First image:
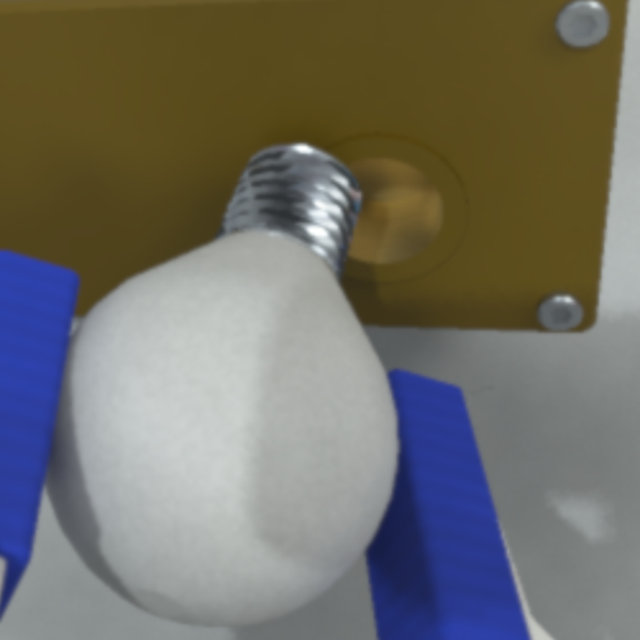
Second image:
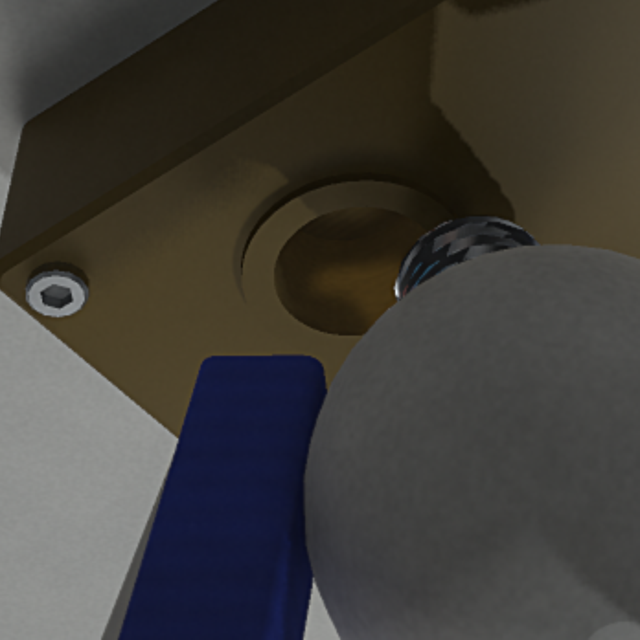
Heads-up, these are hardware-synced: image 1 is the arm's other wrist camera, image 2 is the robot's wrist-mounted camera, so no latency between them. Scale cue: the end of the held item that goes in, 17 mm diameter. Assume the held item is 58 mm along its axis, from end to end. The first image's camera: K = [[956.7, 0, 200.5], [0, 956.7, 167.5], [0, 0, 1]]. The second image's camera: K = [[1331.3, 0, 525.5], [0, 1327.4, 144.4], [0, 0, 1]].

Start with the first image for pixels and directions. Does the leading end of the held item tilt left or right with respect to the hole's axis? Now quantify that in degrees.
Right, 6°
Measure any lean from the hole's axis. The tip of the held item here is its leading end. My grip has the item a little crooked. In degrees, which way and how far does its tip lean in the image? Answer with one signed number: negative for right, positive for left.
-6°
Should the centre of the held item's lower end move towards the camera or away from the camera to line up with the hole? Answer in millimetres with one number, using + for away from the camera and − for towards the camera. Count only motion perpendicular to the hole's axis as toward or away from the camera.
5
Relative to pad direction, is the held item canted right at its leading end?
Yes
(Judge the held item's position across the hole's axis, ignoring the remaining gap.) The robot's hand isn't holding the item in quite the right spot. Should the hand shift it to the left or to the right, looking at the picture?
It should shift it to the right.
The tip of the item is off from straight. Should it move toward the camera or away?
away
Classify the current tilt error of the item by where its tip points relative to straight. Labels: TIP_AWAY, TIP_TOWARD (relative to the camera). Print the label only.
TIP_TOWARD
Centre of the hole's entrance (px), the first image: (378, 212)
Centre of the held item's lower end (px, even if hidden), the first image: (302, 185)
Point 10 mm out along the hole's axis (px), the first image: (375, 253)
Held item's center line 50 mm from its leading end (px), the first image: (186, 522)
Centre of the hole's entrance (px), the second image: (357, 273)
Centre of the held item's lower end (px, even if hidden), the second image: (474, 285)
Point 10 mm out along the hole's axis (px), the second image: (366, 336)
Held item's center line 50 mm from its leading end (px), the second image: (588, 577)
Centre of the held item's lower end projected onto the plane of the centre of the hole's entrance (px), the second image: (468, 264)
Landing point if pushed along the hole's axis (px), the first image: (305, 173)
